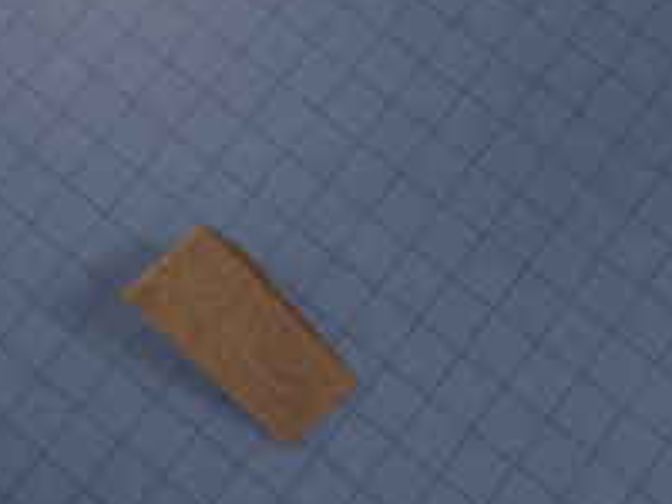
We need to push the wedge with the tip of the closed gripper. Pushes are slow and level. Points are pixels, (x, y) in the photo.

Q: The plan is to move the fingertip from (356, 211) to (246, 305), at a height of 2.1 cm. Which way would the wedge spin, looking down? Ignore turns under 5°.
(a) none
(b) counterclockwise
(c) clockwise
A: a
